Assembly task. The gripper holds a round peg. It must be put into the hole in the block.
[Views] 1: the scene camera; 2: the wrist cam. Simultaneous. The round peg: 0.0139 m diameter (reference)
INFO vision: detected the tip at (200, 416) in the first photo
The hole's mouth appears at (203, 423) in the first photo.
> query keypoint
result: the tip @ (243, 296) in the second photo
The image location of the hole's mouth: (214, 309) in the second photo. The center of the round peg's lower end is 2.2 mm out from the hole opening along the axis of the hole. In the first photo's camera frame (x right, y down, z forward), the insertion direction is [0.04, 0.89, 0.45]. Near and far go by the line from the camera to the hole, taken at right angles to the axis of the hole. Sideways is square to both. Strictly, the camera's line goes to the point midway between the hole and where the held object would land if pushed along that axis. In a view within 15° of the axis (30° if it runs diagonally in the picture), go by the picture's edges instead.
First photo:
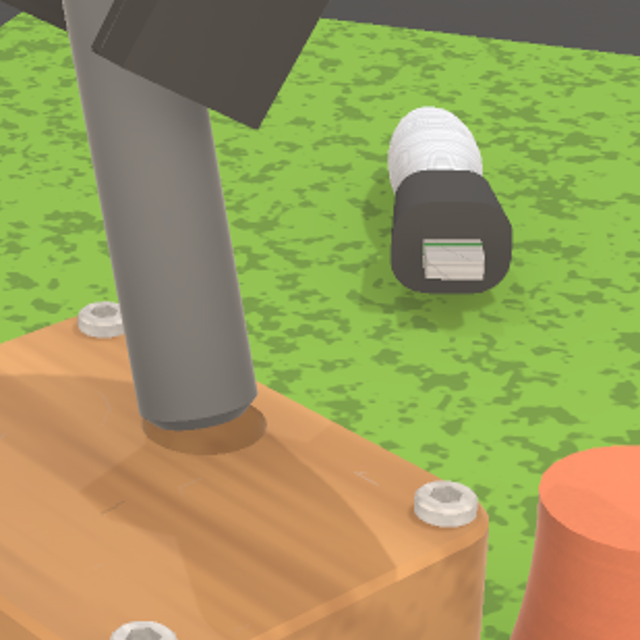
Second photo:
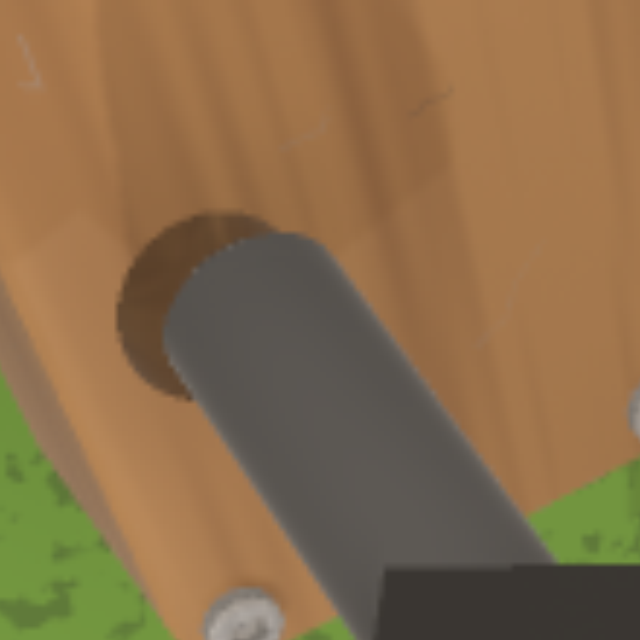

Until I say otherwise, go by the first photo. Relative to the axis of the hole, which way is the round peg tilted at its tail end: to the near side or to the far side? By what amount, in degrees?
far side, 13 degrees

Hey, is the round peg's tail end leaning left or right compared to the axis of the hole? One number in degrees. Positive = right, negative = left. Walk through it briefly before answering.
Tip at (200, 416)
30 mm back along its center line: (154, 163)
If it were straight, that would be at (202, 175)
The difference has a component of 48.5 px left
At about 9.03 px/mm, that's 48.5 / 9.03 = 5.4 mm
Its tail end leans asin(5.4 / 30) = 10° that way, so its tip points right
Answer: -10
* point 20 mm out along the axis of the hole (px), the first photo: (205, 268)
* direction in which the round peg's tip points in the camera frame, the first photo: [0.20, 0.96, 0.21]
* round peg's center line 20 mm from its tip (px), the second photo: (382, 495)
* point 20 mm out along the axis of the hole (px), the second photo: (337, 444)
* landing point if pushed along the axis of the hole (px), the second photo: (230, 283)
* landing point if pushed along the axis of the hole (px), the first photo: (200, 432)

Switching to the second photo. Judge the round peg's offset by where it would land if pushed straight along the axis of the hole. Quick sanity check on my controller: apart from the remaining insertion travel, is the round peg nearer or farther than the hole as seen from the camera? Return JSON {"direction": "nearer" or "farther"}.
{"direction": "nearer"}

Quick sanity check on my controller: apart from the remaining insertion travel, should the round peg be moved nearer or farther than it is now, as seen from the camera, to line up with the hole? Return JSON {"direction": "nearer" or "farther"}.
{"direction": "farther"}
